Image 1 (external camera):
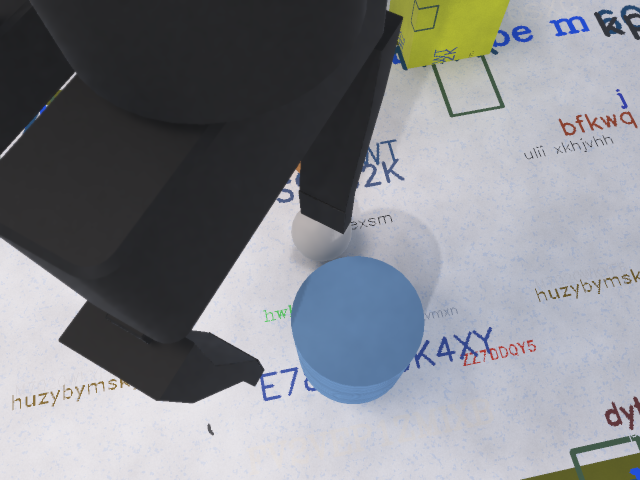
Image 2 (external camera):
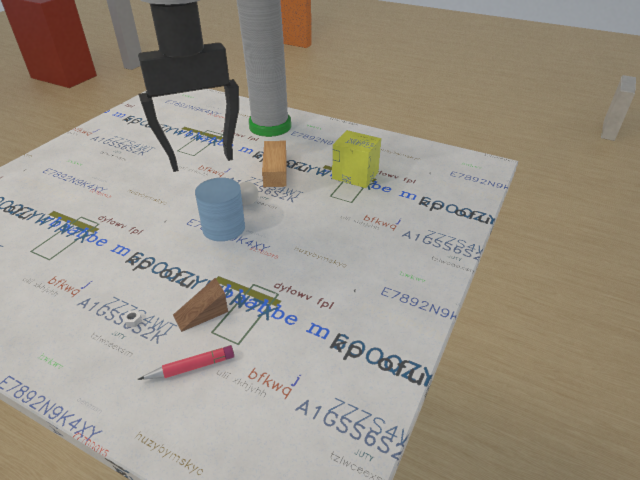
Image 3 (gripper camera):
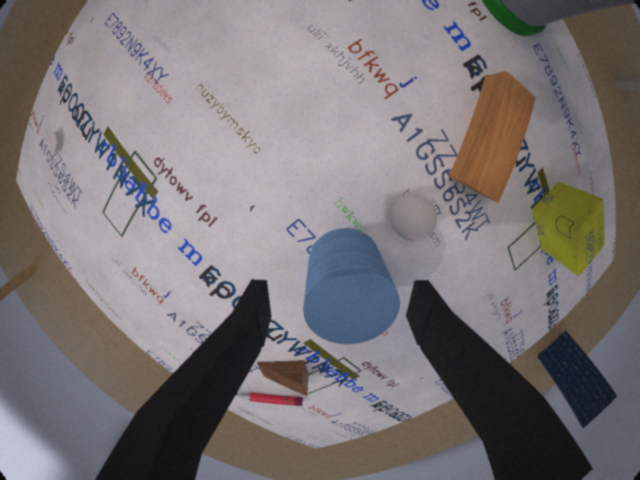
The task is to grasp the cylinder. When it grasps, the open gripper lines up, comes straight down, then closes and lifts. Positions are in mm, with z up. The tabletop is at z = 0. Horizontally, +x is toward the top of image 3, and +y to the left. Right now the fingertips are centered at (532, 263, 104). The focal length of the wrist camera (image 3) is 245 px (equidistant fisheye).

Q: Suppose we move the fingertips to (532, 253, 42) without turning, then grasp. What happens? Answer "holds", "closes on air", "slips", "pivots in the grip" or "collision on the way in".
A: slips

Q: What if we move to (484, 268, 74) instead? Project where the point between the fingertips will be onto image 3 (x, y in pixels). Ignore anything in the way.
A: (328, 327)

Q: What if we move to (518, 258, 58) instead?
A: (342, 276)

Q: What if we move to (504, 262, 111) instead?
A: (340, 346)

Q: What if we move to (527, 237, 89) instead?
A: (383, 291)
